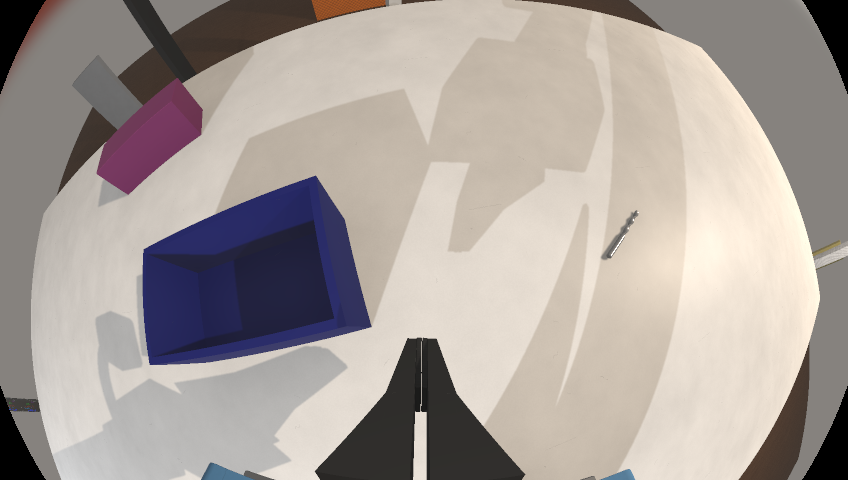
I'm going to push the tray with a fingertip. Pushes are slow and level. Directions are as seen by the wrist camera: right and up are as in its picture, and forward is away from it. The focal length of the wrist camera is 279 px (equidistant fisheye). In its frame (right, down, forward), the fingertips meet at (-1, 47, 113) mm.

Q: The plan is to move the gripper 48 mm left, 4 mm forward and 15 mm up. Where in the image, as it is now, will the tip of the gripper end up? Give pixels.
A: (316, 312)

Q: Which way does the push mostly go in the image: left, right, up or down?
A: left

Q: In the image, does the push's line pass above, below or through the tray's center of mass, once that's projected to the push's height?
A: Through it

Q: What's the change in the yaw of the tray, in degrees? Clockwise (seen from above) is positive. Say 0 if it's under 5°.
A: 0
